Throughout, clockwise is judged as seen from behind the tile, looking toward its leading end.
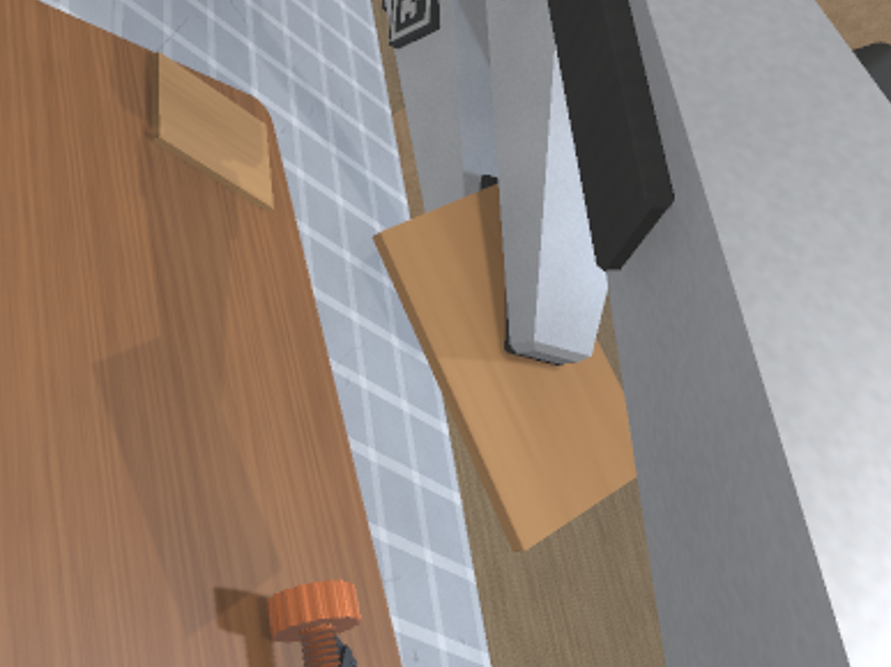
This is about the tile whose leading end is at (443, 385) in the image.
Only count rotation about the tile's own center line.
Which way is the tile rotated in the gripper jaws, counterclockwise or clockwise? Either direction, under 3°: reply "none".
Clockwise

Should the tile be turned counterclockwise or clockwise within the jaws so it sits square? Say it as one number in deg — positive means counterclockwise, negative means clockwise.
8
